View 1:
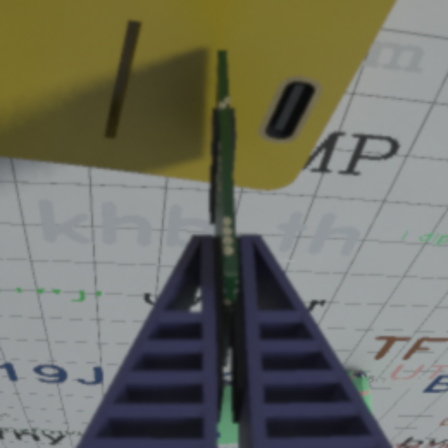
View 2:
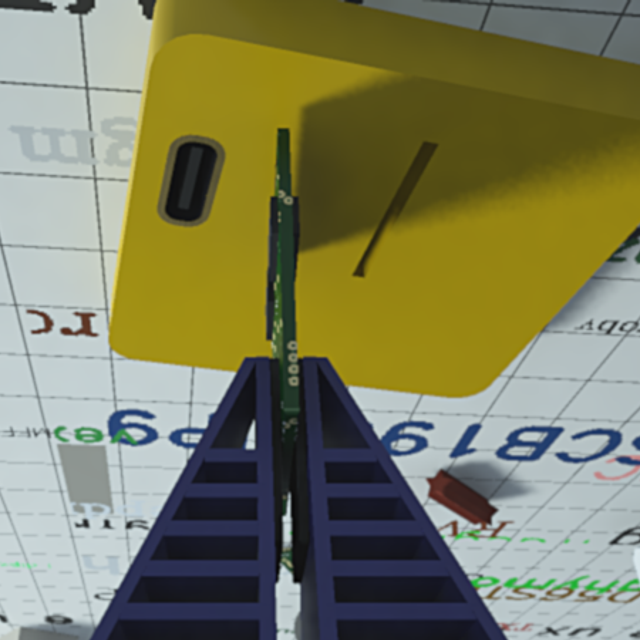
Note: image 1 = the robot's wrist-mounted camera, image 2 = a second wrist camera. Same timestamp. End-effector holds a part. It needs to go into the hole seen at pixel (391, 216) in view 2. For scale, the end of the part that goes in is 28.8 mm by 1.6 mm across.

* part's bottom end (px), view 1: (219, 110)
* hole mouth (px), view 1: (121, 84)
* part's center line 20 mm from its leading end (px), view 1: (222, 201)
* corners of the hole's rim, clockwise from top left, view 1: (128, 19), (142, 21), (115, 139), (103, 137)
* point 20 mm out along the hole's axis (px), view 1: (113, 174)
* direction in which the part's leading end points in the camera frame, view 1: [0.00, -0.87, 0.49]
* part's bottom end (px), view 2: (279, 204)
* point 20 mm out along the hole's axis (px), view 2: (403, 326)
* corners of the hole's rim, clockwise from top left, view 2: (423, 141), (439, 143), (364, 277), (351, 275)
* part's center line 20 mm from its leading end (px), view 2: (281, 318)
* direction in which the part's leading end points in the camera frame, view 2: [0.00, -0.88, 0.47]
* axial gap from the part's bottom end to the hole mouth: 2.0 mm
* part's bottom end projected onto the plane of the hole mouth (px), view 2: (278, 194)
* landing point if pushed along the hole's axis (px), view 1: (219, 102)
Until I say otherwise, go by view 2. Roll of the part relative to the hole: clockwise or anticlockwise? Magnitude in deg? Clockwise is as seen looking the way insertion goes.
13 degrees anticlockwise
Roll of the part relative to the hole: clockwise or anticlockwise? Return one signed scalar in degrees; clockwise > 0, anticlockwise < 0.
-13
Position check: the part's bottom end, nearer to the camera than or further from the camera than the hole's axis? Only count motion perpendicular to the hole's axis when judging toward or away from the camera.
nearer
